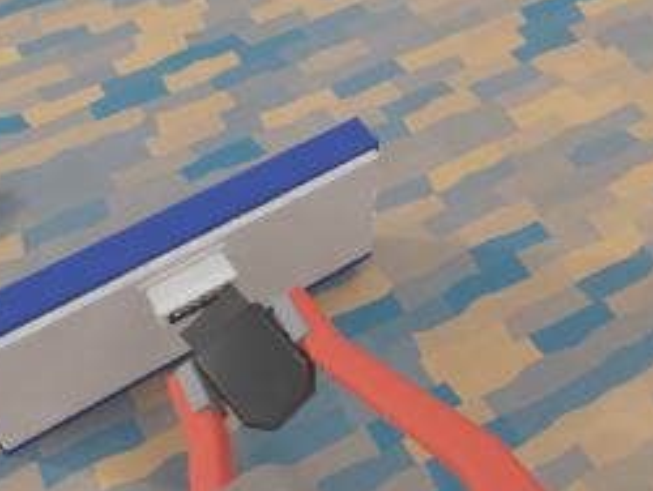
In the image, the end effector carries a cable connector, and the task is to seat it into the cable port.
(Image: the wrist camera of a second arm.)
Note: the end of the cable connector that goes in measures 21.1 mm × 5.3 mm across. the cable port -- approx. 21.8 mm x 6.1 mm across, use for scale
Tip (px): (208, 311)
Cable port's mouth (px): (201, 303)
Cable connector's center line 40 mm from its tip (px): (293, 409)
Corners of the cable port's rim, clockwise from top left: (167, 315), (232, 281), (234, 291), (170, 325)
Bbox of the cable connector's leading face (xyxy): [178, 283, 237, 338]
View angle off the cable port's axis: 61 deg
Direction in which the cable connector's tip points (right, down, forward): [-0.65, -0.63, 0.42]
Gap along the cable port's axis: 5 mm
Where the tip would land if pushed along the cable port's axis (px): (199, 297)
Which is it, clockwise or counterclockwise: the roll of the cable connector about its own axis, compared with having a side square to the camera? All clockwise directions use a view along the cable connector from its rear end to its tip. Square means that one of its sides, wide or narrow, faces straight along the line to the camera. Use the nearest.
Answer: Counterclockwise
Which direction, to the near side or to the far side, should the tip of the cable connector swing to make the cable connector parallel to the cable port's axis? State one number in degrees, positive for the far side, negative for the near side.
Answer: 3
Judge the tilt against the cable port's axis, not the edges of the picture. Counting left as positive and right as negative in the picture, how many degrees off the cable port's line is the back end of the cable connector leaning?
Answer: -8°
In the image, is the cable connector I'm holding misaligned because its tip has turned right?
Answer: No
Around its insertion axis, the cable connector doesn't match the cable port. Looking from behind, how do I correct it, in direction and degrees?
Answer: Clockwise by 20°
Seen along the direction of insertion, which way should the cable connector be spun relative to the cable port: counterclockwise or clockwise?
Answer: It should be spun clockwise.
